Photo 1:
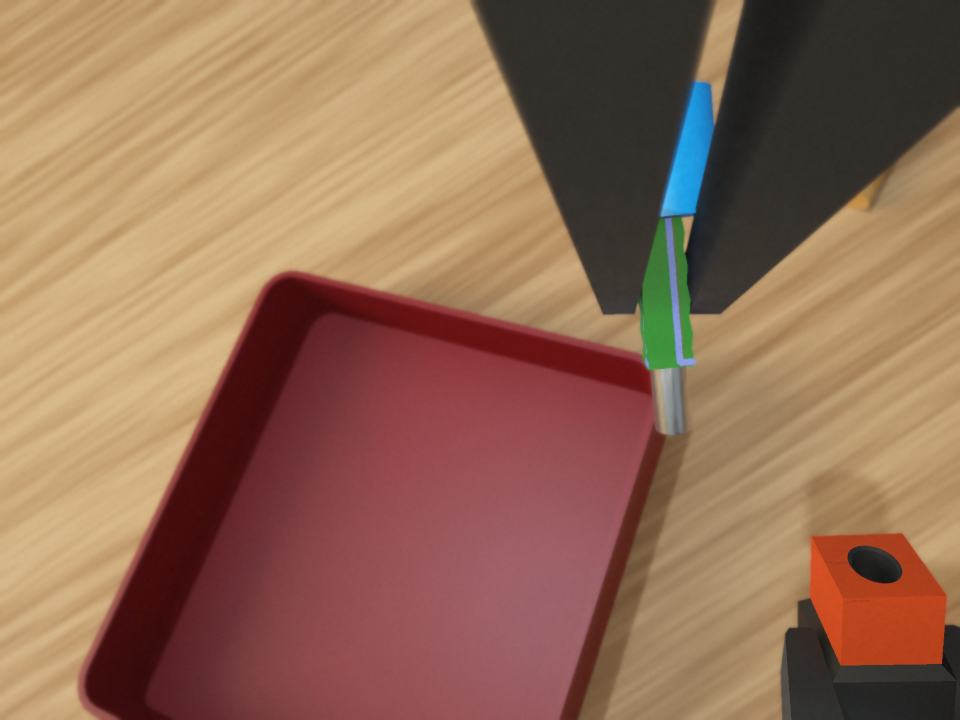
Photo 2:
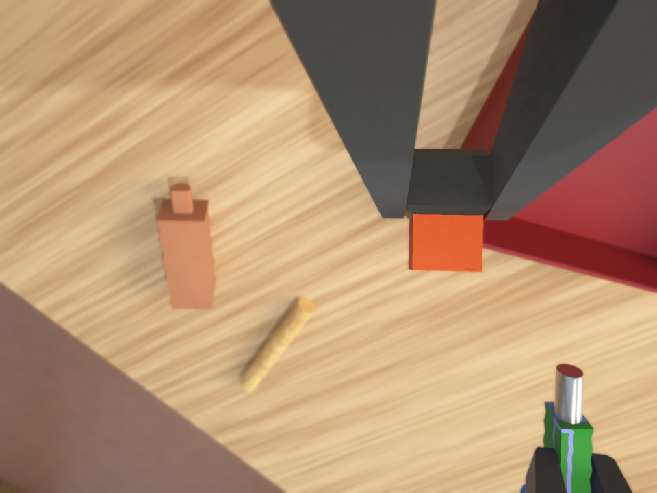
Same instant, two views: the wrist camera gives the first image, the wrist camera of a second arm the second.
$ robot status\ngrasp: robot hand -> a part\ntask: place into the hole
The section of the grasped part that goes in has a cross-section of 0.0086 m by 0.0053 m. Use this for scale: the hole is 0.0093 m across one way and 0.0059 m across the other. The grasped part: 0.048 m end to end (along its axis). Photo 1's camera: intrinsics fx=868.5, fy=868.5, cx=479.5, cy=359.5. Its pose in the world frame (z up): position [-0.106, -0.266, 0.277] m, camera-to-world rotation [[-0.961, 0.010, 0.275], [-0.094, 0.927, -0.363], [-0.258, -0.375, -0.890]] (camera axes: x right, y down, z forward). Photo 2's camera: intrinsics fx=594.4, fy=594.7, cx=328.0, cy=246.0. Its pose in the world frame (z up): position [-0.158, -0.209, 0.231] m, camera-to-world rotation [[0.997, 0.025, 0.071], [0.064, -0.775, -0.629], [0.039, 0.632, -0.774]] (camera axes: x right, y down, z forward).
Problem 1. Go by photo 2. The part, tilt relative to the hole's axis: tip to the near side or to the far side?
Near side
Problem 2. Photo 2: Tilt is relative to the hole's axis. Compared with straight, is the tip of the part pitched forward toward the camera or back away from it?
The tip is pitched forward toward the camera.
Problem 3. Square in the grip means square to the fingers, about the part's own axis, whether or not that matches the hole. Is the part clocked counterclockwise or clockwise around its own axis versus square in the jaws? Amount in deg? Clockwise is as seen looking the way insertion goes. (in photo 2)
Clockwise, 1 deg
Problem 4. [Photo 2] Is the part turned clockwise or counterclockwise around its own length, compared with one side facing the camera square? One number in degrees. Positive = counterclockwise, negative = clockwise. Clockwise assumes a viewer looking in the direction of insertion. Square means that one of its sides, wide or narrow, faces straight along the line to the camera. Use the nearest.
-18
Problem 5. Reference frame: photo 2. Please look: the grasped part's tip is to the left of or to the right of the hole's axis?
Right
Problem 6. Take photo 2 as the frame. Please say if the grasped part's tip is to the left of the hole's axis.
No
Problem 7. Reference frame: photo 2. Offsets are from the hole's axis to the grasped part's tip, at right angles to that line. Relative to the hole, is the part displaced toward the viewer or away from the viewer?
Away from the viewer
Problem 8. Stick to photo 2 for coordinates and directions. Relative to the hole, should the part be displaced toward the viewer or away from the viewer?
Toward the viewer
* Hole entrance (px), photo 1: (874, 563)
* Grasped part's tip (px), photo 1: (673, 428)
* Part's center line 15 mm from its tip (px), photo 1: (664, 328)
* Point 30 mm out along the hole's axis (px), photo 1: (883, 368)
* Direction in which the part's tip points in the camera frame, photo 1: [0.11, 0.99, 0.11]
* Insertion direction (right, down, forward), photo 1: [0.10, 0.95, 0.30]
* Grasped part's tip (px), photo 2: (569, 370)
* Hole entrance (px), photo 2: (442, 270)
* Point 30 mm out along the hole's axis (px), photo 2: (440, 415)
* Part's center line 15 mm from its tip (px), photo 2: (566, 436)
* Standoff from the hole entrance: 21 mm
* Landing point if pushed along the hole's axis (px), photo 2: (570, 273)
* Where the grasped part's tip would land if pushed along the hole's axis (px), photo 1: (677, 551)
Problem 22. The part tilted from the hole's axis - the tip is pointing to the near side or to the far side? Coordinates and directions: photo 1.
Near side
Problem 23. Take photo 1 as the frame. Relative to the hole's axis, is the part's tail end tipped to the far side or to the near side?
Far side
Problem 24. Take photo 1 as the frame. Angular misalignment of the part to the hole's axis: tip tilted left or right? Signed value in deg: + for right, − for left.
4
